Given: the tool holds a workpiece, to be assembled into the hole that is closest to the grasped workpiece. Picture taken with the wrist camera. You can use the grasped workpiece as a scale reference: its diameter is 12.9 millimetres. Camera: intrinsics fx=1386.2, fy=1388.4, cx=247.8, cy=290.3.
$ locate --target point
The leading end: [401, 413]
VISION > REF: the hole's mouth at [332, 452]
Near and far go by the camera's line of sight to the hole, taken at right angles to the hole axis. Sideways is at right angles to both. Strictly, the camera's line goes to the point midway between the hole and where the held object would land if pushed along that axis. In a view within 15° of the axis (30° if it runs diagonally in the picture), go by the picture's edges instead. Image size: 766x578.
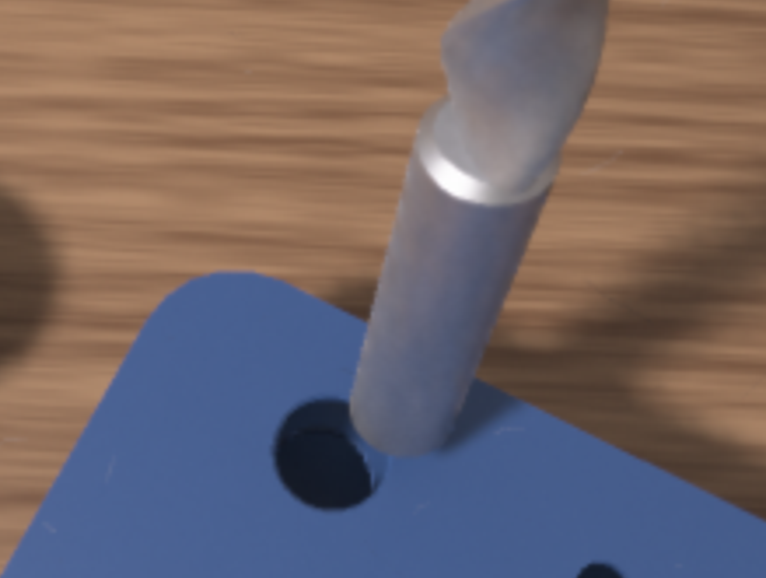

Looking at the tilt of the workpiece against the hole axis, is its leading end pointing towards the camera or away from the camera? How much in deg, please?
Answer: Towards, 10°

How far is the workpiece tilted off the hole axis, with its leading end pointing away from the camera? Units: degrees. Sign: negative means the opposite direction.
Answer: -10

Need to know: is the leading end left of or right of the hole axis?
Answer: Right

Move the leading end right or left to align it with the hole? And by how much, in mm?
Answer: Left, 5 mm

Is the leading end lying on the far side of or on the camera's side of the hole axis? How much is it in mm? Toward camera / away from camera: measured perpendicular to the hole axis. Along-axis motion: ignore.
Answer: Far side, 8 mm

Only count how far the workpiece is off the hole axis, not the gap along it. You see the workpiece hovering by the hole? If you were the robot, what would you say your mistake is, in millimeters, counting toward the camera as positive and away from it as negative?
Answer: -8 mm
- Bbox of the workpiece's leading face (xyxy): [359, 375, 442, 451]
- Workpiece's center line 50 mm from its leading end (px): [479, 173]
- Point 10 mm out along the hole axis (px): [341, 433]

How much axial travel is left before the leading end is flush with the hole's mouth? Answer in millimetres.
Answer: Hard to tell when looking along the axis: probably 0 to 11 mm. A look from the side would help.
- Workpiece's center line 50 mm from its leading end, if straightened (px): [486, 272]
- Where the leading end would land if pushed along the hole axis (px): [396, 420]
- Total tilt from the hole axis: 11°
